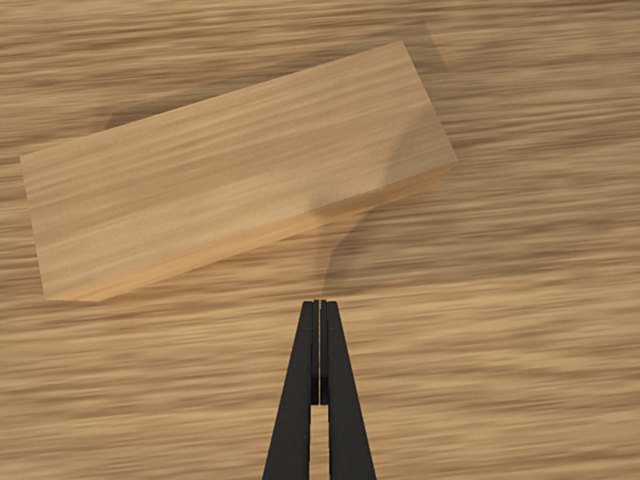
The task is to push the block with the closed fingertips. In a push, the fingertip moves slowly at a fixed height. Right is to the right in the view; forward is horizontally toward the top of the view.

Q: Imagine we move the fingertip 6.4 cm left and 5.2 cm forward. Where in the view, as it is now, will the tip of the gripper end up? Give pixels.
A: [159, 177]

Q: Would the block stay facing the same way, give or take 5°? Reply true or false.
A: false
